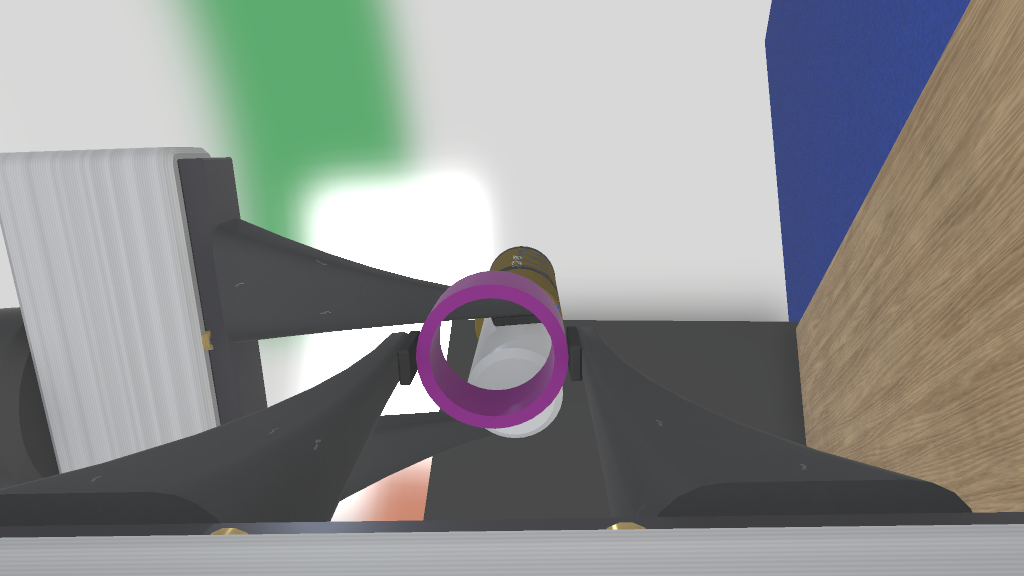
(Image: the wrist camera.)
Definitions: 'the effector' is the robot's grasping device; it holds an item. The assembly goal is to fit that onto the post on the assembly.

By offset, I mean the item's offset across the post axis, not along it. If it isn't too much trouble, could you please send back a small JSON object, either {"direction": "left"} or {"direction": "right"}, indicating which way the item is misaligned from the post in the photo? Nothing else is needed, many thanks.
{"direction": "left"}
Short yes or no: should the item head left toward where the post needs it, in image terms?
No
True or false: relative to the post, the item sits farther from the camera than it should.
False
